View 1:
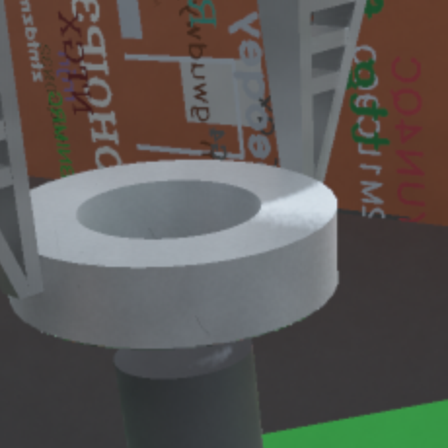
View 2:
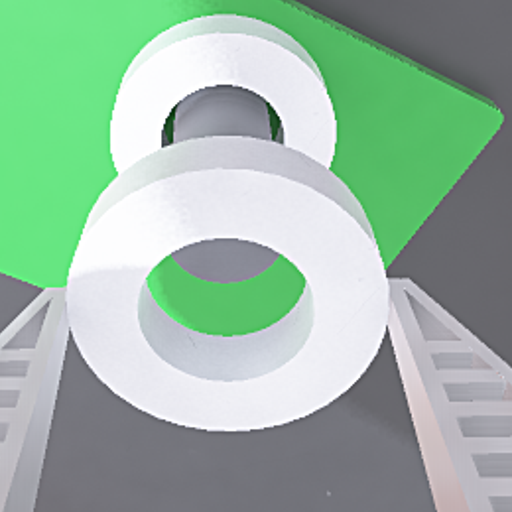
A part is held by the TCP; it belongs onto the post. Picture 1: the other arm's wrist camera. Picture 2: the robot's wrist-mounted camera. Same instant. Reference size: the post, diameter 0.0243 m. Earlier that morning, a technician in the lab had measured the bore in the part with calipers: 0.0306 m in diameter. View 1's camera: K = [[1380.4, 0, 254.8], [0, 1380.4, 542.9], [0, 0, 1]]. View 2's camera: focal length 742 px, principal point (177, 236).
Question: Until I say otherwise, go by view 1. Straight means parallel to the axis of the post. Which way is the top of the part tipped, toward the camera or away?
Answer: toward
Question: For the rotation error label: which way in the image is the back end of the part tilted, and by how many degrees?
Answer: Right, 3°
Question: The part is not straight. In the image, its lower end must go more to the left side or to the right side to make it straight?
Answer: right
